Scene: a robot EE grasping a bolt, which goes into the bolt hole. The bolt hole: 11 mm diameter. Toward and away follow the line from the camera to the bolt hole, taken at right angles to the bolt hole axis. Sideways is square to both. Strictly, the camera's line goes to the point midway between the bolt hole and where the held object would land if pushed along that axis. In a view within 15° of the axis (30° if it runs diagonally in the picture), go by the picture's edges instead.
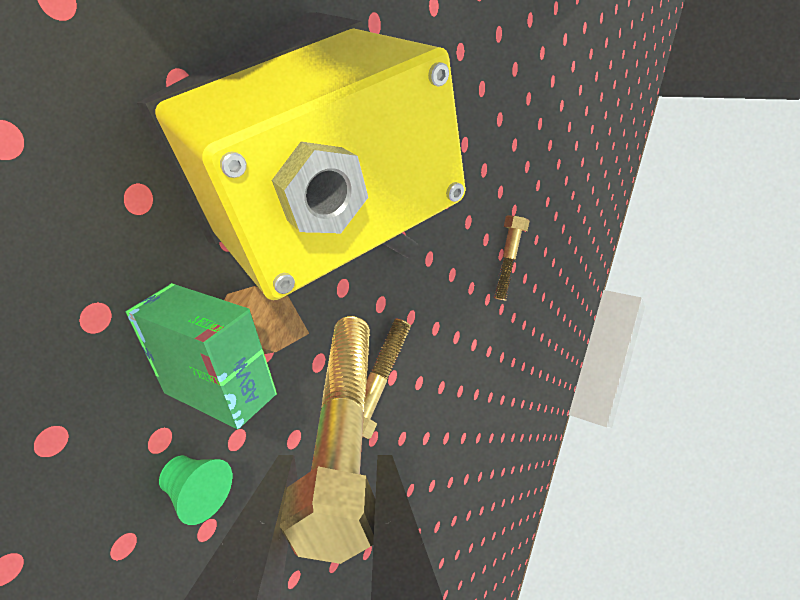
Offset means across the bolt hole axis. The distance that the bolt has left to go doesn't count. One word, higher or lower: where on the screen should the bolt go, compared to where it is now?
higher
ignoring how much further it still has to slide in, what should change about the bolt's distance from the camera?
make it closer
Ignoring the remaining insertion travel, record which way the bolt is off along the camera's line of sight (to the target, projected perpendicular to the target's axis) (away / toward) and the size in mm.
Away, 31.5 mm
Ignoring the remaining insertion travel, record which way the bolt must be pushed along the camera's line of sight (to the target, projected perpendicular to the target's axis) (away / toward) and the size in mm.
Toward, 31.5 mm
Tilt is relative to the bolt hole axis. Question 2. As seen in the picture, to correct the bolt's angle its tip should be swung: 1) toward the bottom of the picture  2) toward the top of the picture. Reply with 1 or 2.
1
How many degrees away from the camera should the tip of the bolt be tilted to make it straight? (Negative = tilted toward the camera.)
-22°
